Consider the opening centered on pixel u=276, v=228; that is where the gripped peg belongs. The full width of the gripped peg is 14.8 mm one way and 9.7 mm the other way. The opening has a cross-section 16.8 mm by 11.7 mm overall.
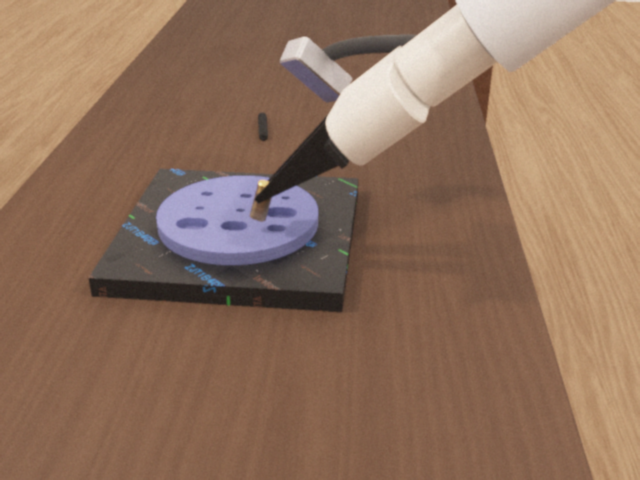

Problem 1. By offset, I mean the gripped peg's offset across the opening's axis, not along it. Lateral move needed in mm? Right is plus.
16.0 mm

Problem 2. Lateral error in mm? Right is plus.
-16.0 mm

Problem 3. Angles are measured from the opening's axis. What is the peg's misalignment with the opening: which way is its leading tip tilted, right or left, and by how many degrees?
Left, 15 degrees

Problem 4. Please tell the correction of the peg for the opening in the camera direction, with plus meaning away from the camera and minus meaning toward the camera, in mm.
+4.9 mm

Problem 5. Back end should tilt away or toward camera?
away
